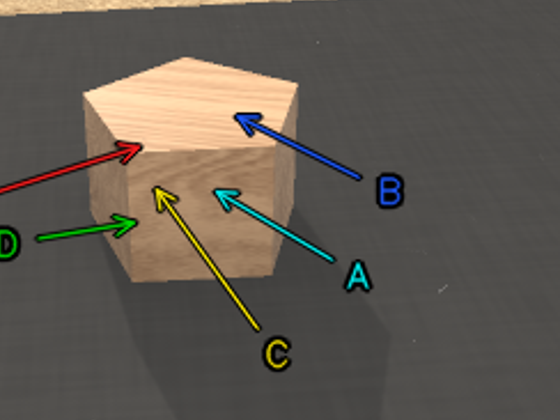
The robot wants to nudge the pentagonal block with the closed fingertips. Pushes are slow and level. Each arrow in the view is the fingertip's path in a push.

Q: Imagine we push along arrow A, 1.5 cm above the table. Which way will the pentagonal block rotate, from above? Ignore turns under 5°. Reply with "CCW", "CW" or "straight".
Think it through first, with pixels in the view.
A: The push goes from (332, 259) to (217, 191).
In the view, it goes mostly left.
The center of mass is at (194, 167). Projected to the push's height, it's at (194, 179).
The push's line passes through the center of mass.
Pushing left, through the center of mass, slides it with almost no turn.
Answer: straight
